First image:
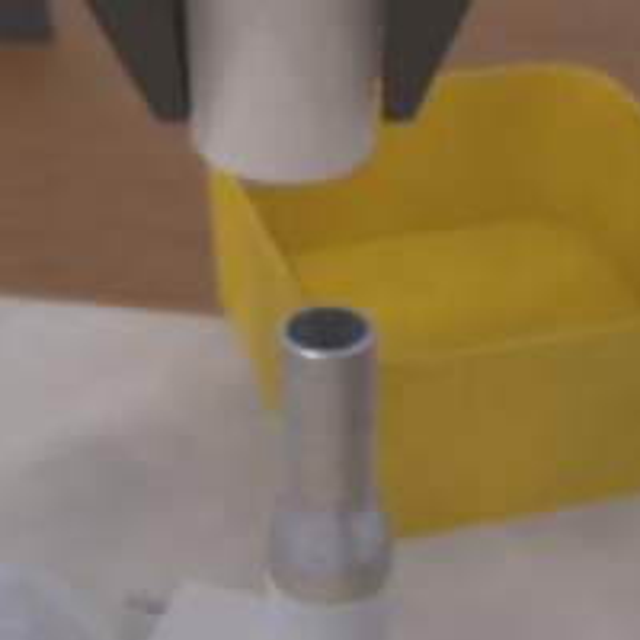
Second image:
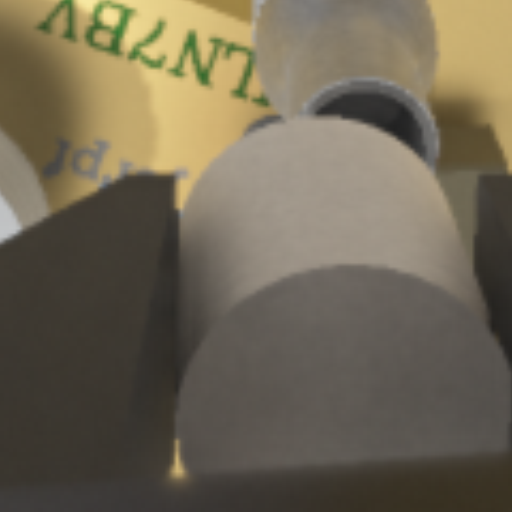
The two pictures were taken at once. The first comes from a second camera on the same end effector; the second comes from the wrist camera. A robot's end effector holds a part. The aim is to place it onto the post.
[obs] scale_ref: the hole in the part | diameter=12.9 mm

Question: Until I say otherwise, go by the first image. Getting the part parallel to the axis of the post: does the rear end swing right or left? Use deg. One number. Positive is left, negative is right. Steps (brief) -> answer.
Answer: Leading end at [282, 138]
10 mm back along its center line: [282, 26]
If it were straight, that would be at [277, 23]
The difference has a component of 5.2 px right
At about 10.81 px/mm, that's 5.2 / 10.81 = 0.5 mm
Its rear end leans asin(0.5 / 10) = 3° that way, so its leading end points left
Answer: +3

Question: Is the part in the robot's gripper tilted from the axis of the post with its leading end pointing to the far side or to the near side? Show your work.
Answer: If it were straight, the part would be seen about 68° from end-on
It's seen about 64° from end-on
Its rear end leans 68 - 64 = 4° to the near side, so its leading end points to the far side
Answer: Far side

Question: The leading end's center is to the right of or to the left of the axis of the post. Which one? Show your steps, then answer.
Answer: Leading end at [282, 138], post at [326, 328]
Gap along the axis ≈ 20.3 mm
Pushed straight on, it lands at [289, 328]
Its miss has a component of 37.0 px left
Scale that way ≈ 8.82 px/mm
Offset = 37.0 / 8.82 = 4.2 mm
Answer: Left
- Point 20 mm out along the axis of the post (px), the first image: [324, 140]
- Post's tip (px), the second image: [363, 150]
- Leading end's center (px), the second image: [314, 246]
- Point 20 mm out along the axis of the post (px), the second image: [380, 244]
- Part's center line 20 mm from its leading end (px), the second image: [343, 401]
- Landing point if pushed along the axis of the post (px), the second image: [307, 152]

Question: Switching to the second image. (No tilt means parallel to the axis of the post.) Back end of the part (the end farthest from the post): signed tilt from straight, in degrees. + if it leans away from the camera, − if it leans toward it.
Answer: 4°
